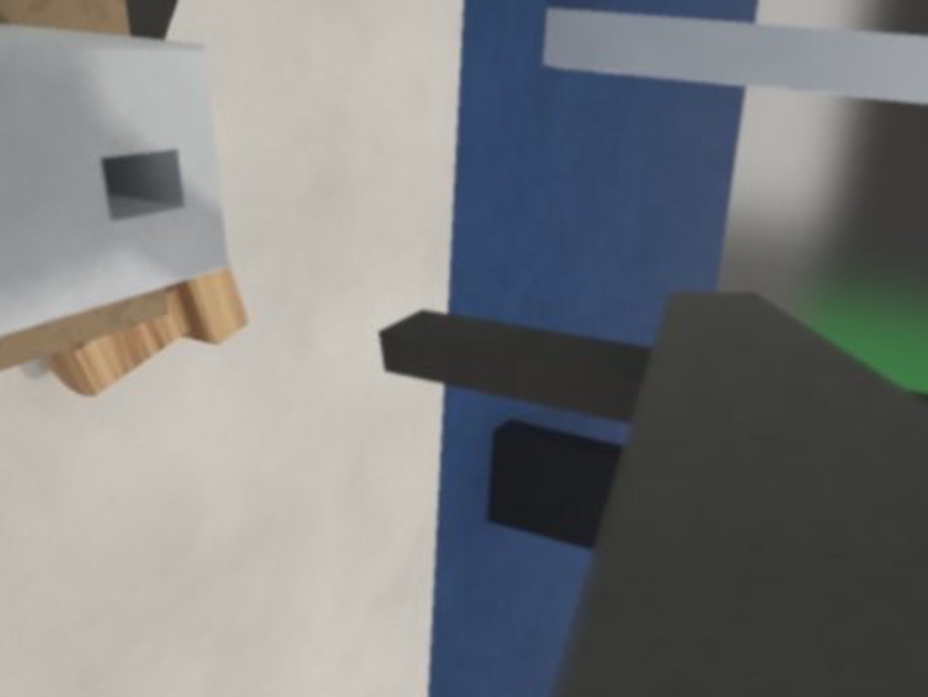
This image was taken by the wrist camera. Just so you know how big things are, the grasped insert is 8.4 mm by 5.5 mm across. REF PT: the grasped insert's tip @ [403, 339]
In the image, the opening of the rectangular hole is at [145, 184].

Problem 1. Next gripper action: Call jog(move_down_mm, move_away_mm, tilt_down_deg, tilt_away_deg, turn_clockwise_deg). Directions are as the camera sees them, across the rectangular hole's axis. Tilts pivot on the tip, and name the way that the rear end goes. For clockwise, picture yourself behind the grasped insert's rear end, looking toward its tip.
jog(-11.8, -25.7, 2, 8, 4)
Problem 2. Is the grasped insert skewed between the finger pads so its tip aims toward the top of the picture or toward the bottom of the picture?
down
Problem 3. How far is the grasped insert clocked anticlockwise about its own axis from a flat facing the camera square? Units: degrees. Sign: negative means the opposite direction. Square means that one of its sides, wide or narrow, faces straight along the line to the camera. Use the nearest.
28
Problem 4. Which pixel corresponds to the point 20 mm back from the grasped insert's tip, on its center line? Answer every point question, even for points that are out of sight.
[537, 364]
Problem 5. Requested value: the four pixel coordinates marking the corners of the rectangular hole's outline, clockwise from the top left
[100, 157], [177, 148], [185, 207], [110, 222]
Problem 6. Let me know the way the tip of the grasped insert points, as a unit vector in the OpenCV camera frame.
[-0.90, -0.16, 0.41]
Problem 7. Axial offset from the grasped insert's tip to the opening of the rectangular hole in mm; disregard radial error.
17.0 mm
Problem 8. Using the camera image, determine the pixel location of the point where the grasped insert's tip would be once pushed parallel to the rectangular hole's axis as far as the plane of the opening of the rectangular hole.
[293, 316]
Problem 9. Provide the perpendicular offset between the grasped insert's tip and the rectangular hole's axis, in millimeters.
28.3 mm
